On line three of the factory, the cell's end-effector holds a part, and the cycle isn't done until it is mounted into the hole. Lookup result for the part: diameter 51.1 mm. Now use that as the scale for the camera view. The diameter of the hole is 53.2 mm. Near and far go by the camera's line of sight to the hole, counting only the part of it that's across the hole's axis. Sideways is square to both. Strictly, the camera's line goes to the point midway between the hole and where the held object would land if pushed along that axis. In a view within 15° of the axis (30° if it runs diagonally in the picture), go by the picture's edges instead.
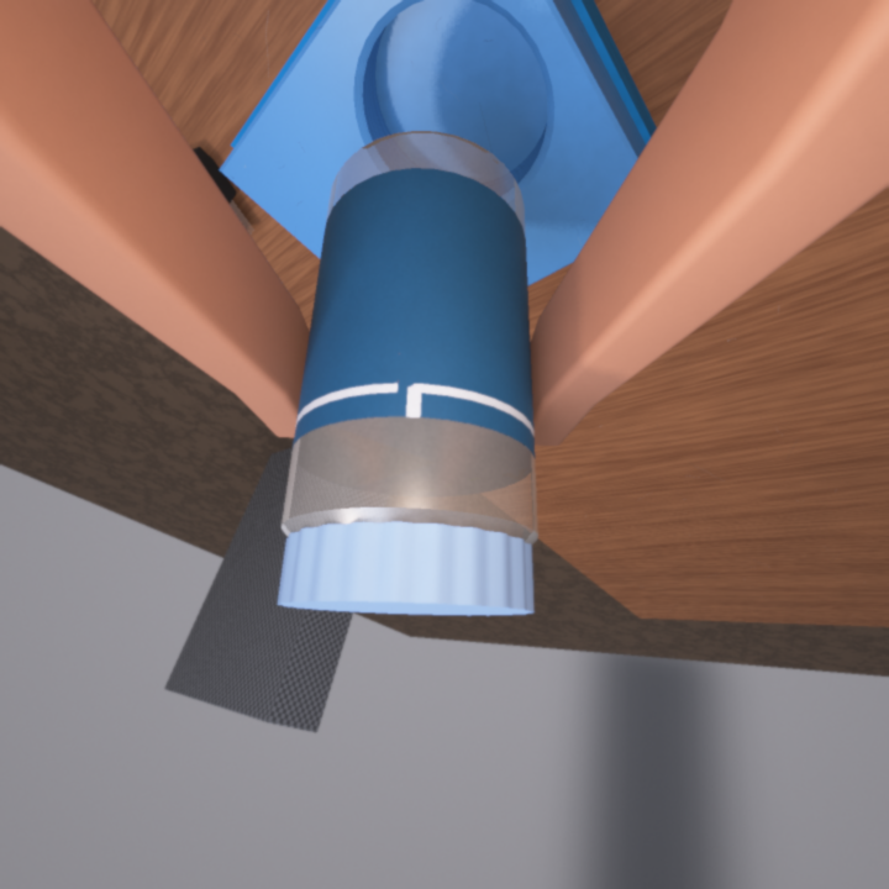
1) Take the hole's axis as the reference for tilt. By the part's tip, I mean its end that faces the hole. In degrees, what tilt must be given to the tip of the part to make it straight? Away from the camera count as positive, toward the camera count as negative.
+6°
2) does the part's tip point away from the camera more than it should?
no
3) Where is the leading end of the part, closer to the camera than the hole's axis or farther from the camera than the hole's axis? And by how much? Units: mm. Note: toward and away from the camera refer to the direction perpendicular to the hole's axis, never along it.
8.3 mm farther
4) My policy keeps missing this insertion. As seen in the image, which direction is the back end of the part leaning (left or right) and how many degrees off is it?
Right, 13 degrees
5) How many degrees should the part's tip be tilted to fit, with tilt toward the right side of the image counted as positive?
13°
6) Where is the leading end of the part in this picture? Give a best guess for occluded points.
(427, 217)
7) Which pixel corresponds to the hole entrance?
(451, 122)
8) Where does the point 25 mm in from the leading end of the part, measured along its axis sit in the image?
(423, 294)
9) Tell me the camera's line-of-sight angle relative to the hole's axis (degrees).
28
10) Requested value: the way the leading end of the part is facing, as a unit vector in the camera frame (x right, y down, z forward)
[0.03, -0.93, 0.36]
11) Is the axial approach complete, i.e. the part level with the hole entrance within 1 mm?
No
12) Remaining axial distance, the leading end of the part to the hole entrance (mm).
31.1 mm
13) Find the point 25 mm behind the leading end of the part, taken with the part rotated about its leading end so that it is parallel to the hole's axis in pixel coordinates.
(404, 280)
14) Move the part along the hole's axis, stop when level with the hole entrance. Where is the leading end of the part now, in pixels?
(451, 154)
